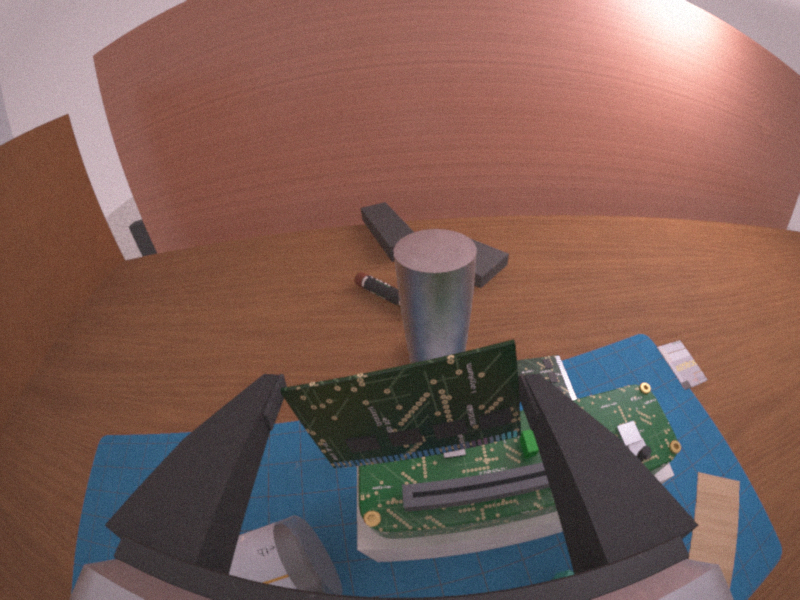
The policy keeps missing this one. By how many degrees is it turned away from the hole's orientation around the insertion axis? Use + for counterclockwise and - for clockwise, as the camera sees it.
-1.6°
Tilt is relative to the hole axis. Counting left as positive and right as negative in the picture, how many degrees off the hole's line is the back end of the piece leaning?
13.7°
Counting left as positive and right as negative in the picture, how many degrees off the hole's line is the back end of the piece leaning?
13.7°
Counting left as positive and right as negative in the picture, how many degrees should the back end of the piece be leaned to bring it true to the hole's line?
-13.7°
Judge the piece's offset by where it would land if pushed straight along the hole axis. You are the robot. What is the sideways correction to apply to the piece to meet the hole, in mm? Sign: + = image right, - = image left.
+29 mm
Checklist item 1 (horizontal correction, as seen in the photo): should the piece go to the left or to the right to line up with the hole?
Right
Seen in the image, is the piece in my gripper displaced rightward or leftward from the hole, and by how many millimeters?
Leftward, 29 mm
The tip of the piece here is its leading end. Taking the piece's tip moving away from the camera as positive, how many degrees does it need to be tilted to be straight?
7.4°
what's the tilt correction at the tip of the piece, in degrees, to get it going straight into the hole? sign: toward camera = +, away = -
-7.4°
